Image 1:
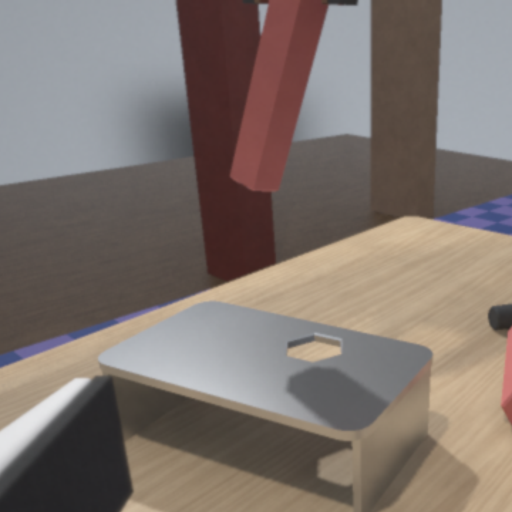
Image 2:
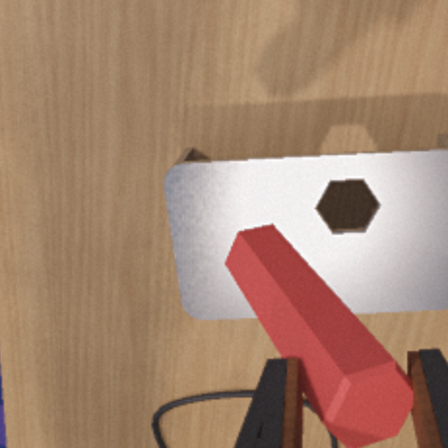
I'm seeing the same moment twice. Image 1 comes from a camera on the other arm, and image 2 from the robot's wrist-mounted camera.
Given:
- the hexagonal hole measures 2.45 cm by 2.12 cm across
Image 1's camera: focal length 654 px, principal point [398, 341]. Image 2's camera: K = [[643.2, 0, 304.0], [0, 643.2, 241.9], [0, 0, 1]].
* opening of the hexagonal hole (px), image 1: [313, 346]
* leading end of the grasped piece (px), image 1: [255, 180]
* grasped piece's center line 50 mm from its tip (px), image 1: [287, 48]
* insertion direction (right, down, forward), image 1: [-0.02, 0.90, 0.44]
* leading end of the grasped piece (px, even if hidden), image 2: [257, 253]
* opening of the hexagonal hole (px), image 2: [347, 206]
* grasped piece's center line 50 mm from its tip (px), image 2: [321, 338]
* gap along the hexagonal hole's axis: 60.6 mm
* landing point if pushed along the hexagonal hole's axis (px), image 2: [271, 188]
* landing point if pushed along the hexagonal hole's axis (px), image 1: [266, 324]
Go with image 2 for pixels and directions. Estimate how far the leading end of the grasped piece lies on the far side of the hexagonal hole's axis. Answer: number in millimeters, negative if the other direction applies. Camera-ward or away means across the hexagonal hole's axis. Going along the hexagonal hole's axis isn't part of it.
-6.3
